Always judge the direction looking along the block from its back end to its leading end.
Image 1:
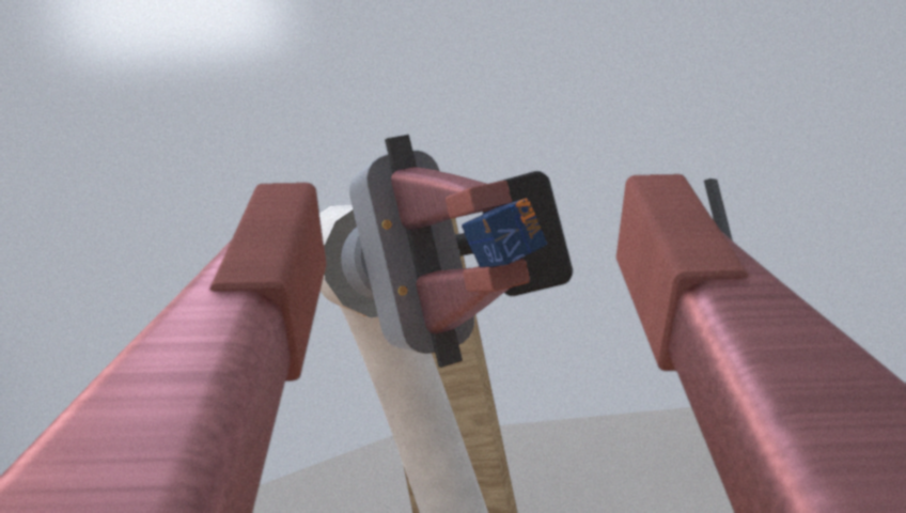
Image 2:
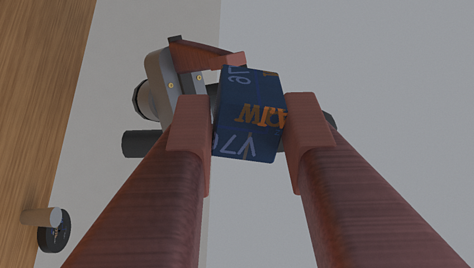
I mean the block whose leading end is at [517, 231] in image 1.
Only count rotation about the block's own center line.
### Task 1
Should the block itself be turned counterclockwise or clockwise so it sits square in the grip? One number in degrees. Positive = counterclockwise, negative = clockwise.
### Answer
11
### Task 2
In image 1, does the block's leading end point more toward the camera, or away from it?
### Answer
toward
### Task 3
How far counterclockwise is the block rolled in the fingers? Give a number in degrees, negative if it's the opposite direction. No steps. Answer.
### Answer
-11
